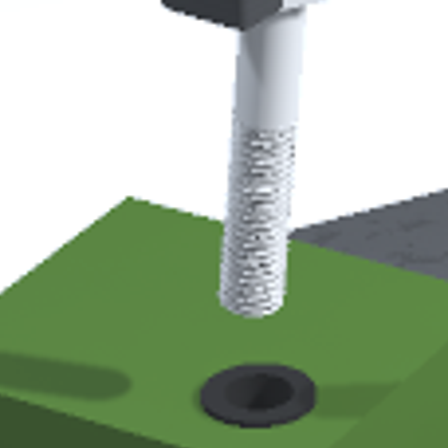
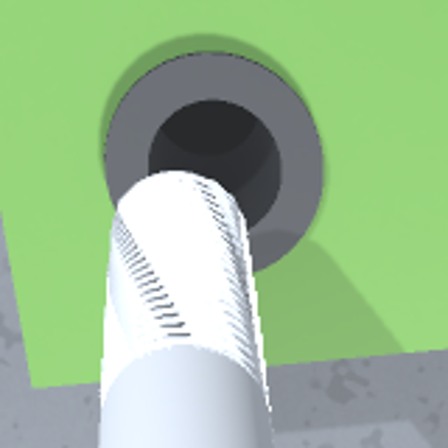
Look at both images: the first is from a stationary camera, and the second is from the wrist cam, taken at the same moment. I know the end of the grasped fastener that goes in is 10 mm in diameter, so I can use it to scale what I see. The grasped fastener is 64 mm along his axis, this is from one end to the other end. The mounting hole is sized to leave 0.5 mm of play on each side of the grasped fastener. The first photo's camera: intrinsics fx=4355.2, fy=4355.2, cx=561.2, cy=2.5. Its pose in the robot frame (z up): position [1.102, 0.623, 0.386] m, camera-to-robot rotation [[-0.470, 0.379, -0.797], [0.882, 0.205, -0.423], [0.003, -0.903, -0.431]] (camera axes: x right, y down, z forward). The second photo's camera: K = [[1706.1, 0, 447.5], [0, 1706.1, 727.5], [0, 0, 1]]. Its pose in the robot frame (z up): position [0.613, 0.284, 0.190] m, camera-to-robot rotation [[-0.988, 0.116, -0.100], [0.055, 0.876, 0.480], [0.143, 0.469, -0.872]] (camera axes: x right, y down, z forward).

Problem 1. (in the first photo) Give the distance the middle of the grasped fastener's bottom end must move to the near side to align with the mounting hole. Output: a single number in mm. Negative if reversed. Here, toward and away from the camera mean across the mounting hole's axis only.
-3.4

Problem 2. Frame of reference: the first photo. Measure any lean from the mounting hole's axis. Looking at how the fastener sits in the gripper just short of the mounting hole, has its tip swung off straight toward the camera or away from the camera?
Its tip has swung 4° away from the camera.

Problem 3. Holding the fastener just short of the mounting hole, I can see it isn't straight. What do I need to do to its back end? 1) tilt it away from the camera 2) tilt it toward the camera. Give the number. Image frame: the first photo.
1

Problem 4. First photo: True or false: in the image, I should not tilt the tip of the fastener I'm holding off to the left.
True

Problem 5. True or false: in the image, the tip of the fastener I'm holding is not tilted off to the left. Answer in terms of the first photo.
False
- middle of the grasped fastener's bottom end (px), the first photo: (250, 300)
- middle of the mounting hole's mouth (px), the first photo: (258, 392)
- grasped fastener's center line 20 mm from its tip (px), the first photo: (259, 188)
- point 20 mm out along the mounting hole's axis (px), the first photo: (255, 278)
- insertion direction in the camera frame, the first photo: [0.00, 0.90, 0.43]
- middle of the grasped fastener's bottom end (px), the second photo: (178, 235)
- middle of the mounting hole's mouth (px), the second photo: (215, 169)
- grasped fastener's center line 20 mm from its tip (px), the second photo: (182, 340)
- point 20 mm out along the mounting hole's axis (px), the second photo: (222, 220)
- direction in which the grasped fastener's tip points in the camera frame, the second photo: [-0.14, -0.57, 0.81]
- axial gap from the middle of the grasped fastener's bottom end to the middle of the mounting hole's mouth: 18.1 mm
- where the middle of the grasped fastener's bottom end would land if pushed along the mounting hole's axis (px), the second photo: (177, 188)
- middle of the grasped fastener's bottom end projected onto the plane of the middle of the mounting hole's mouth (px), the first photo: (254, 403)
